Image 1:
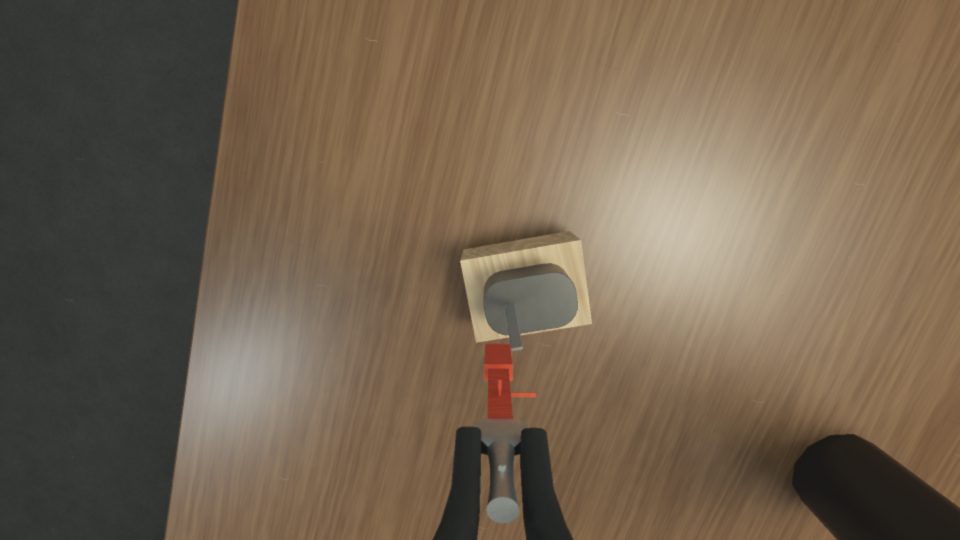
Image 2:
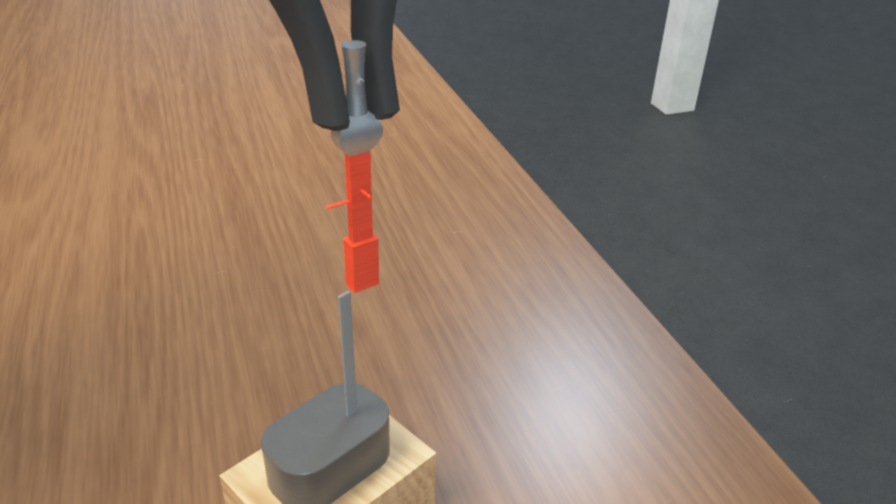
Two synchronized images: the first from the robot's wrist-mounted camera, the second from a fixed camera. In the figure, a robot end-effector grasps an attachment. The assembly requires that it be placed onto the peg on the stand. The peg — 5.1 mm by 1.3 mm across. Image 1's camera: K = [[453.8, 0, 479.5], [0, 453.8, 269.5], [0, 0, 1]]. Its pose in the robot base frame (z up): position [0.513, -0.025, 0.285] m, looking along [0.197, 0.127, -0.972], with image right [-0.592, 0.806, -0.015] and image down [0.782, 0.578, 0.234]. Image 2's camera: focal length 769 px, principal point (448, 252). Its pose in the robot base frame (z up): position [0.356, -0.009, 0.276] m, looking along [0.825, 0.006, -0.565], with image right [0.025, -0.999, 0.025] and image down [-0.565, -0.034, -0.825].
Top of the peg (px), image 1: (516, 349)
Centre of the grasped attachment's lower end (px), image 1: (497, 350)
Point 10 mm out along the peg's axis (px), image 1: (518, 359)
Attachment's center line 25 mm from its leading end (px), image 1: (498, 380)
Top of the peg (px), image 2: (344, 293)
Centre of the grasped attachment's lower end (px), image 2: (362, 284)
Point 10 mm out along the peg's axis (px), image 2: (342, 269)
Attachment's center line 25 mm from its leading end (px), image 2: (360, 223)
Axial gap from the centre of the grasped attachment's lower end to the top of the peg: 0.2 mm
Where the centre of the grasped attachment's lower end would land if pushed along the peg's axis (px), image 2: (362, 285)
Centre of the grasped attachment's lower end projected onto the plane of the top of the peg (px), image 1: (497, 350)

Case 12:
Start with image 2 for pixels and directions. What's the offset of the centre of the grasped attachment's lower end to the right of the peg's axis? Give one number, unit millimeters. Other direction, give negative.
6.5

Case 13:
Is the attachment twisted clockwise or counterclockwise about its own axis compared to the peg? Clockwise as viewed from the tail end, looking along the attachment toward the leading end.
Clockwise

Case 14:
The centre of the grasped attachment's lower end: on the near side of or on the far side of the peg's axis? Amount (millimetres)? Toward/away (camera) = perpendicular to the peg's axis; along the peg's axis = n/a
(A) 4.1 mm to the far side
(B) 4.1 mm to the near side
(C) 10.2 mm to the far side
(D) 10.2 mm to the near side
A

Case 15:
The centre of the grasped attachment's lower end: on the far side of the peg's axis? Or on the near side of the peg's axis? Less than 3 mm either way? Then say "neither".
Far side

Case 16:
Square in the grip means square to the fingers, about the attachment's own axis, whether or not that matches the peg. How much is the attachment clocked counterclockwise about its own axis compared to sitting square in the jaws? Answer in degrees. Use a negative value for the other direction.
0

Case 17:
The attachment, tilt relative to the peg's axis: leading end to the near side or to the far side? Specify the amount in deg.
0 degrees
